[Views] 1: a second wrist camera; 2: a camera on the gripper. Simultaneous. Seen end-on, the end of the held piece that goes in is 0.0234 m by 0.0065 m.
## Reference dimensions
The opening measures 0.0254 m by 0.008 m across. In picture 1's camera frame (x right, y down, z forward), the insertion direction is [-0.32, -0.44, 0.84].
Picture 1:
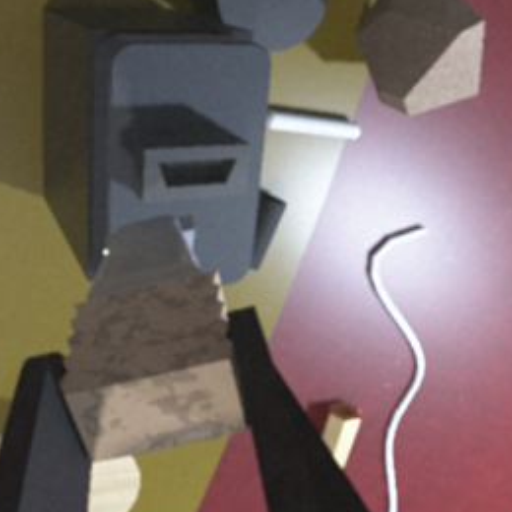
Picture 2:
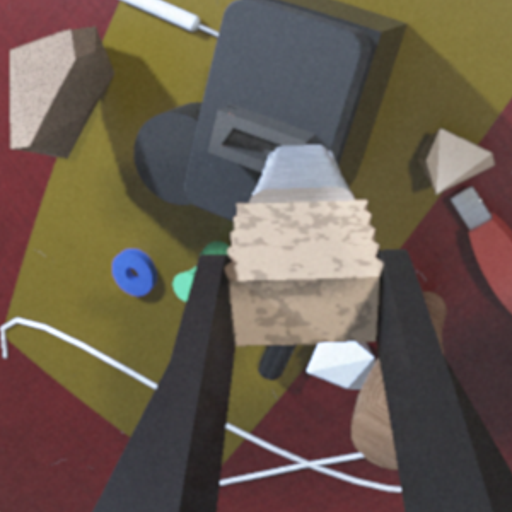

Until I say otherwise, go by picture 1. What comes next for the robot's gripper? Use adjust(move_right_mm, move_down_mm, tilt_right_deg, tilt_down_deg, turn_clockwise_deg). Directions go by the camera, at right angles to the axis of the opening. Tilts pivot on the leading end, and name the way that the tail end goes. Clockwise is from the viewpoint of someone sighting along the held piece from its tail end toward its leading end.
adjust(21.7, -8.1, 18, 2, 17)
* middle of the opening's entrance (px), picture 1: (197, 173)
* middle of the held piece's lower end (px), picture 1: (151, 235)
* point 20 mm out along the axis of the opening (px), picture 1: (225, 196)
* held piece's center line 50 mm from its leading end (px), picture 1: (155, 333)
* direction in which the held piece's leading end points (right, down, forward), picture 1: [-0.01, -0.44, 0.90]
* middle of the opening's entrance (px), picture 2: (255, 146)
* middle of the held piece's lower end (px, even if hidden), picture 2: (300, 160)
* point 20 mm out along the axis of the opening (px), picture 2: (233, 162)
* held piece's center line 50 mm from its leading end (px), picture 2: (303, 243)
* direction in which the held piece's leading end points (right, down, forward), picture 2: [-0.01, -0.44, 0.90]
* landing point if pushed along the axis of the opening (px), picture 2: (318, 144)
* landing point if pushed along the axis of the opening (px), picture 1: (128, 206)
